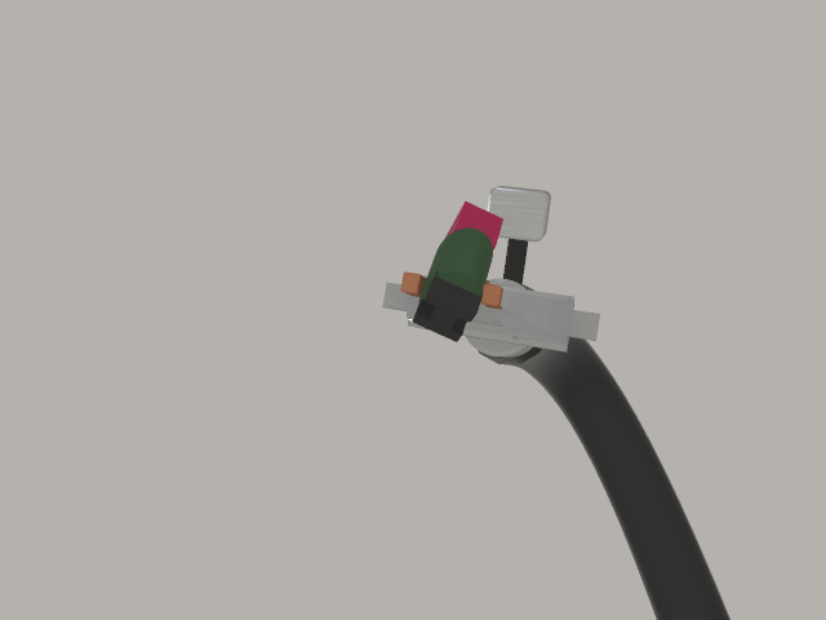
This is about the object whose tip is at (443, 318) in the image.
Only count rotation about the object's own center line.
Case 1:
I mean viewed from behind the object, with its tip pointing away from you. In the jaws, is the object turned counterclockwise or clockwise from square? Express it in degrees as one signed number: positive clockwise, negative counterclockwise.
-24
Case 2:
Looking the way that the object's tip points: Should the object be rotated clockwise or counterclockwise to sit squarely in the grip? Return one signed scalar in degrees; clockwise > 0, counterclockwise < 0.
24
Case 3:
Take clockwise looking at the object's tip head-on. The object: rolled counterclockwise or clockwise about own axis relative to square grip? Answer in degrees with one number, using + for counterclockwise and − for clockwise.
-24
